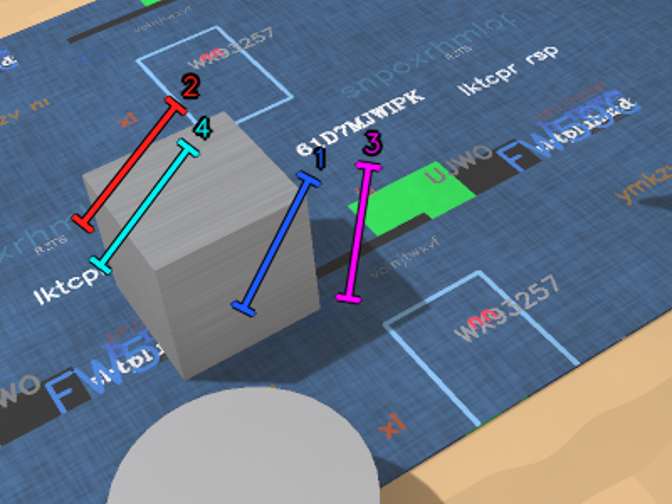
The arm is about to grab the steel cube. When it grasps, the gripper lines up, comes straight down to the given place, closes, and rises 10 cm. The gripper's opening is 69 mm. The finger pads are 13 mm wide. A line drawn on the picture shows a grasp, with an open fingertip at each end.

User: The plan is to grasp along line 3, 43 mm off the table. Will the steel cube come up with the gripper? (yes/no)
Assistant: no
